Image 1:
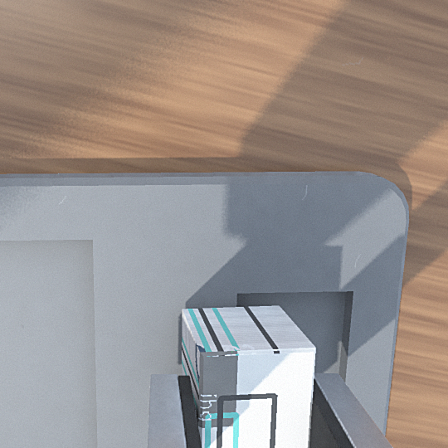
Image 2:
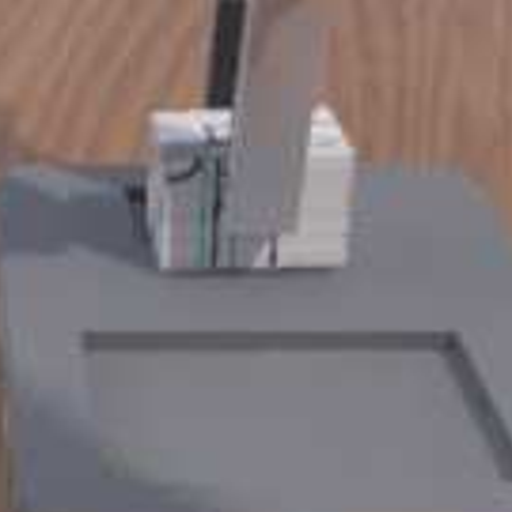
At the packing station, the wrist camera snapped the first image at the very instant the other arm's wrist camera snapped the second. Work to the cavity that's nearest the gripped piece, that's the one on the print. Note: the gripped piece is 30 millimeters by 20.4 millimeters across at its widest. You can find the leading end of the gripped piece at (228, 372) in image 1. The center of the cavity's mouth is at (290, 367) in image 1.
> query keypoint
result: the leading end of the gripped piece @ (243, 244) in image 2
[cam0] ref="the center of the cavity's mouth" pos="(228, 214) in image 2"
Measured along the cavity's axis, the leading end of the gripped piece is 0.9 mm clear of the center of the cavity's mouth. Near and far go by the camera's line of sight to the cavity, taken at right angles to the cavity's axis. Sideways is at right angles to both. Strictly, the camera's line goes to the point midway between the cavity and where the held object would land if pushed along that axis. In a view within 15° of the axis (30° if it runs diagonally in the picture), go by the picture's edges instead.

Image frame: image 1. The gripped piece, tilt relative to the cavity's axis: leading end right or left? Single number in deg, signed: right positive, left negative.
-3
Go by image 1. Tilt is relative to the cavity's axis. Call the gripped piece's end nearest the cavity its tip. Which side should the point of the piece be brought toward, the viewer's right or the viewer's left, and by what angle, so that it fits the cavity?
The viewer's right, 3°
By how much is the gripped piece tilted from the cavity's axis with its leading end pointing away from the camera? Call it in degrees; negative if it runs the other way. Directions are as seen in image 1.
0
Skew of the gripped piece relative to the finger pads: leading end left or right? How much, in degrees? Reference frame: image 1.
Left, 4 deg
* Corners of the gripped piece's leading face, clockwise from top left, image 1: (184, 310), (275, 307), (269, 431), (182, 435)
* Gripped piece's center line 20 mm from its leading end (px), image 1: (254, 428)
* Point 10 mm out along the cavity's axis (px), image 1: (306, 392)
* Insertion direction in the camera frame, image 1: [-0.04, -0.22, 0.97]
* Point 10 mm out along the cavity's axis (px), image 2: (232, 162)
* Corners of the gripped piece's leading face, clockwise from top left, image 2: (151, 224), (318, 219), (341, 266), (164, 271)
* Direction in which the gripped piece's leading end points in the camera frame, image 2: [0.03, 0.90, 0.44]
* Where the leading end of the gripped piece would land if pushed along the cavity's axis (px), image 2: (243, 249)
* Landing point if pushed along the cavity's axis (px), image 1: (227, 370)
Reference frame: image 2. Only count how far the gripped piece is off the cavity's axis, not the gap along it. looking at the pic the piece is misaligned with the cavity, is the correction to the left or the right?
to the left
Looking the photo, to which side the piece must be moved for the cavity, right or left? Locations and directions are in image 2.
Left
